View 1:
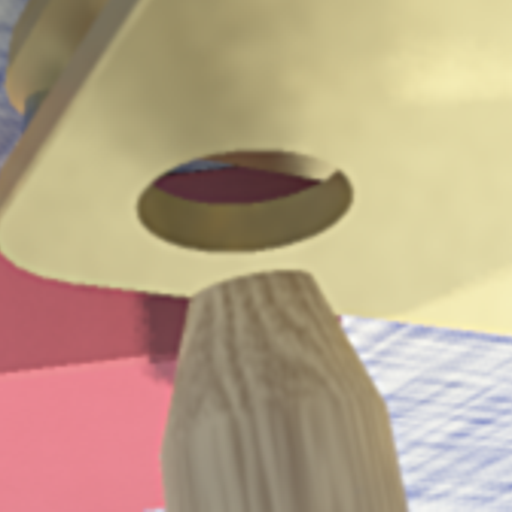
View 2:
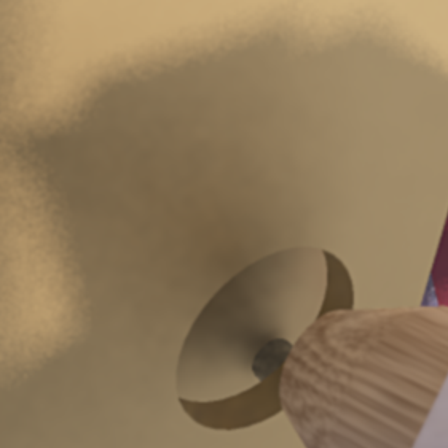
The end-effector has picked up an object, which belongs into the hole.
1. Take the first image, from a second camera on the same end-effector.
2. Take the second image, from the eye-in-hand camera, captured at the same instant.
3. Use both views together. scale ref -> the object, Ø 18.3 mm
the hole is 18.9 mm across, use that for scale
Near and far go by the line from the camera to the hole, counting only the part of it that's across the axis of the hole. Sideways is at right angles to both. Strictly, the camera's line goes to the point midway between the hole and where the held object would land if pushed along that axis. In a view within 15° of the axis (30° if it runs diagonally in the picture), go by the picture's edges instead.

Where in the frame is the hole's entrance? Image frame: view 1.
(246, 204)
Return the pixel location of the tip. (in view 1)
(252, 289)
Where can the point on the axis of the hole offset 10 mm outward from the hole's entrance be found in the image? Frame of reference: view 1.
(252, 319)
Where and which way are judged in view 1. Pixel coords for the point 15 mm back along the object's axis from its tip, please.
(284, 489)
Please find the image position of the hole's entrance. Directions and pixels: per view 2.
(270, 338)
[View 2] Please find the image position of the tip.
(324, 366)
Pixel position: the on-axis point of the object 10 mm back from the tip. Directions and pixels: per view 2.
(403, 407)
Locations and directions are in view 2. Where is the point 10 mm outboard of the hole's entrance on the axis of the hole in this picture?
(329, 397)
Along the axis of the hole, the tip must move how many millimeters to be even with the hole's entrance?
6.8 mm
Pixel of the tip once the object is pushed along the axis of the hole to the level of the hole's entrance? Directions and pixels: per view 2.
(285, 328)
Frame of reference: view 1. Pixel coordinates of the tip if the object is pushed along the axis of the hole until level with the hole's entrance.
(247, 213)
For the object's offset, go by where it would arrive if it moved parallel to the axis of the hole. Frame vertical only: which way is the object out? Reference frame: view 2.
Toward the top
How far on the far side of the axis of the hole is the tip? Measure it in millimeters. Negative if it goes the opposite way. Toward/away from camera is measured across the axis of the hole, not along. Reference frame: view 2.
0.5
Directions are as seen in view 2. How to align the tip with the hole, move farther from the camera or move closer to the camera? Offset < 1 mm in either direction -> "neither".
neither
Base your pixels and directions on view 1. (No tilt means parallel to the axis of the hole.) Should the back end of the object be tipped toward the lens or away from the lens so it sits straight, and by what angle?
Toward the lens, 10°
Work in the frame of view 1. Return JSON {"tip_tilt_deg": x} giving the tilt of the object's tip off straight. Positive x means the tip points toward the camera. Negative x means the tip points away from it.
{"tip_tilt_deg": 10}
